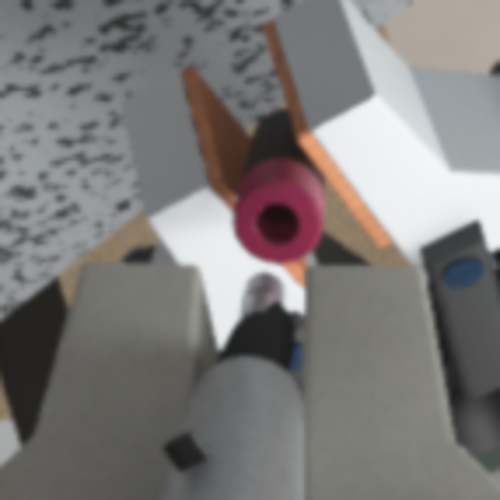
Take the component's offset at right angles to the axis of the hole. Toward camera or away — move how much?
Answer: 3.0 mm toward the camera.
